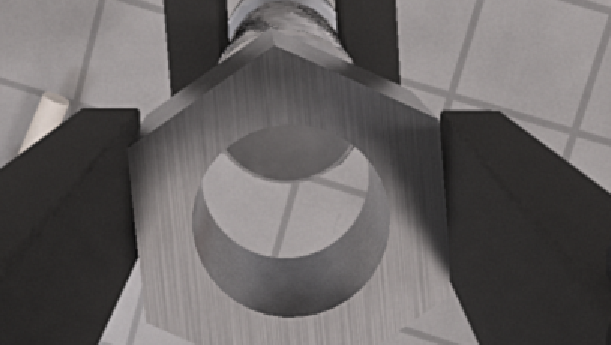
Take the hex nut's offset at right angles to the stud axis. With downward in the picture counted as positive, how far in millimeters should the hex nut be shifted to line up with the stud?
-10.1 mm

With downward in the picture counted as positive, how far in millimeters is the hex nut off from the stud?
+10.1 mm

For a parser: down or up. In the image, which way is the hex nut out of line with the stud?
down

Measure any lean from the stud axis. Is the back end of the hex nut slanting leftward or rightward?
It slants rightward.

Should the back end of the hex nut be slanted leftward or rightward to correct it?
It should be slanted leftward.

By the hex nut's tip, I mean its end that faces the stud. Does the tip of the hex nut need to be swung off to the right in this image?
Yes.
